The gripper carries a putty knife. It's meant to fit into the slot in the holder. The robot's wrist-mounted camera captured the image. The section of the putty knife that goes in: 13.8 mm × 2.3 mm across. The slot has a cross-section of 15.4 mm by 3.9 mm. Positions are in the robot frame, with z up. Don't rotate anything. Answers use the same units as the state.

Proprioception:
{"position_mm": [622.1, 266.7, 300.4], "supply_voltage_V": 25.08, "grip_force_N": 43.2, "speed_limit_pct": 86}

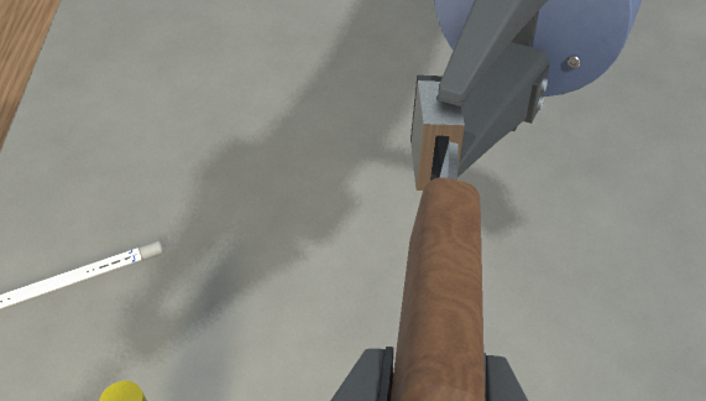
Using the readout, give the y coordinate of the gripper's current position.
266.7
